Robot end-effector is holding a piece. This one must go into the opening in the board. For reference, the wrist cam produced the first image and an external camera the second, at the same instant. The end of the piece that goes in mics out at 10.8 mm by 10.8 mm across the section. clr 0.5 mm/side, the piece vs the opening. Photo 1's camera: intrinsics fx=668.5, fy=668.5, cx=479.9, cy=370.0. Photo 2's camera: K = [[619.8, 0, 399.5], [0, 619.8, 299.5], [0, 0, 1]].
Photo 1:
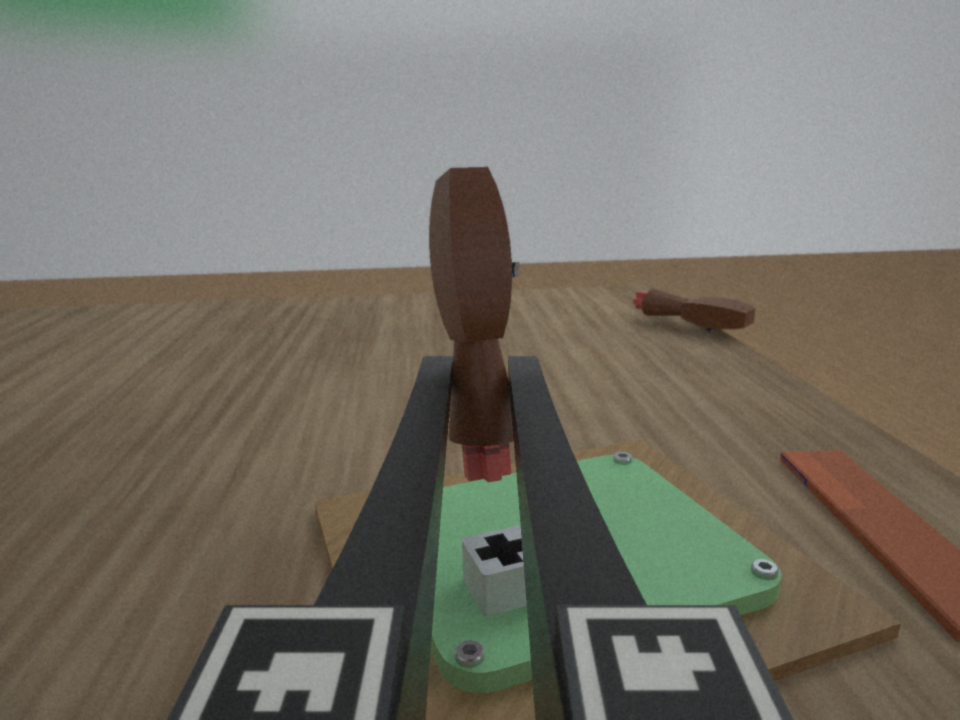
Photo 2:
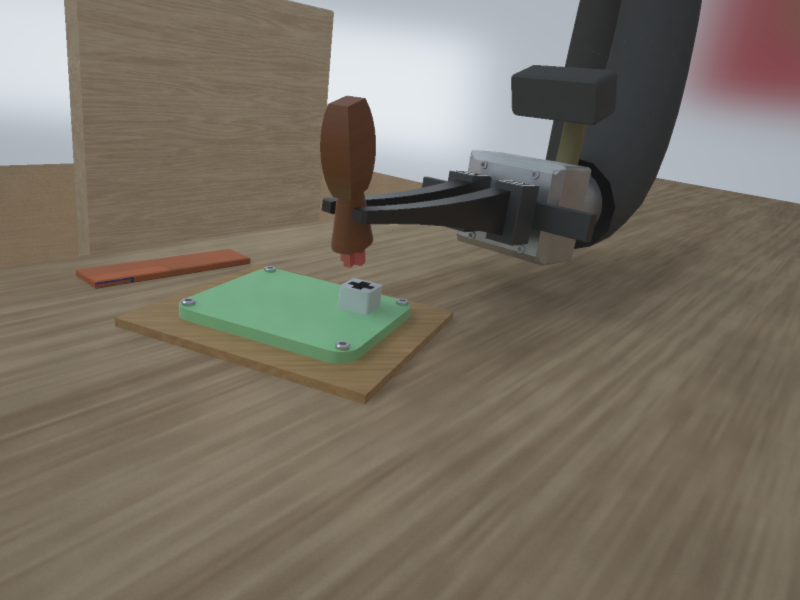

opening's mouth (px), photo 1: (503, 549)
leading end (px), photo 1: (488, 476)
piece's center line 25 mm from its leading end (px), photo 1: (478, 373)
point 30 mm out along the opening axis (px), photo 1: (502, 431)
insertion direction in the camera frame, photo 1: [0.02, 0.94, 0.33]
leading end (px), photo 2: (353, 262)
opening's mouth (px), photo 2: (361, 285)
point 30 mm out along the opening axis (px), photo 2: (367, 222)
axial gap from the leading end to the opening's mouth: 13.6 mm
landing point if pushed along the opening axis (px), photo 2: (350, 290)
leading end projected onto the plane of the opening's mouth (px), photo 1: (488, 525)
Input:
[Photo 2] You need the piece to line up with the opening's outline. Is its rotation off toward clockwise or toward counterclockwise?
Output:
It's off toward clockwise.
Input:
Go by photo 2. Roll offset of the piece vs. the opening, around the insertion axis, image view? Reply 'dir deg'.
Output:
cw 2.9
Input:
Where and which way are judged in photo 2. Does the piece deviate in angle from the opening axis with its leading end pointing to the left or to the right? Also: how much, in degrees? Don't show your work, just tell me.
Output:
right, 6.4°
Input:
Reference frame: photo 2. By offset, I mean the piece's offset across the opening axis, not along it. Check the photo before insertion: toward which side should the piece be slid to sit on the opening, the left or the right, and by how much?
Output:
The right, 4.8 mm
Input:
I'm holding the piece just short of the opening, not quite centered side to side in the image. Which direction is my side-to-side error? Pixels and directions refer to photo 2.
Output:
Leftward.
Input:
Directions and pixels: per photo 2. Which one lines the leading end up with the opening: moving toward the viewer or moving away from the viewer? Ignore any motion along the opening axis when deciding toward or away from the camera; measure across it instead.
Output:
away
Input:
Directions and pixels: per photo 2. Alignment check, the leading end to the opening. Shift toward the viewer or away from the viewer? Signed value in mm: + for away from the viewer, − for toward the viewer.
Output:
9.3
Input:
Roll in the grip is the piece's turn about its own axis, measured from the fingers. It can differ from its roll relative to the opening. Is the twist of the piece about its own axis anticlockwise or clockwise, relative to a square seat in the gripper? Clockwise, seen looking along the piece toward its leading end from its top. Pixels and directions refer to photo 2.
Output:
anticlockwise
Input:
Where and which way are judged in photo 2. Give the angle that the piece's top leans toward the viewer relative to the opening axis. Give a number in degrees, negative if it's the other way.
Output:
12.7
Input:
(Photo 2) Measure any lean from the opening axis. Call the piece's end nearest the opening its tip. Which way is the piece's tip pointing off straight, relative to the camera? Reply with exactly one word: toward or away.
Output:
away
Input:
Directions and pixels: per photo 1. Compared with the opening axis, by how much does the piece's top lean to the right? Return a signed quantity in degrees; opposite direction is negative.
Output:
-4.5
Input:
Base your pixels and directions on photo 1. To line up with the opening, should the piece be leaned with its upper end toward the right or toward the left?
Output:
Its upper end should be leaned toward the right.
